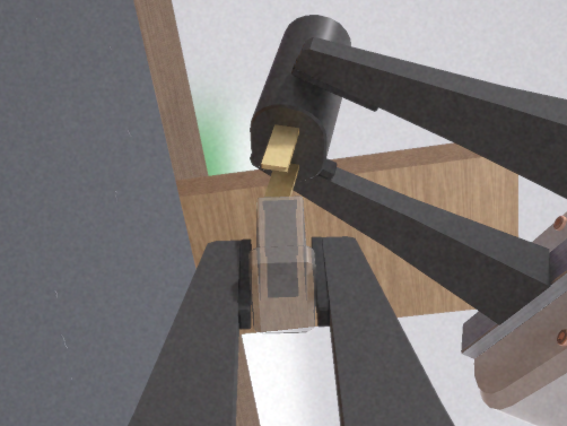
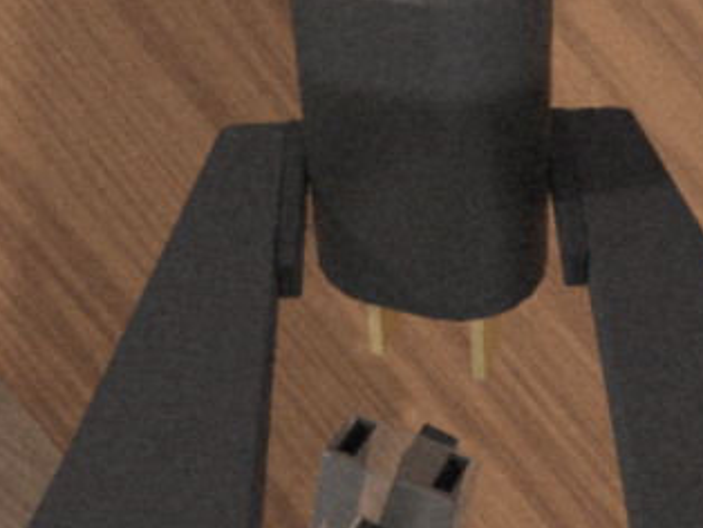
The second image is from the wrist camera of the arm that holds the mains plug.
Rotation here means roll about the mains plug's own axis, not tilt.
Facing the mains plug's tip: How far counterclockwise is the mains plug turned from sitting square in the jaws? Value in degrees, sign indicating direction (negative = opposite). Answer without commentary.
21
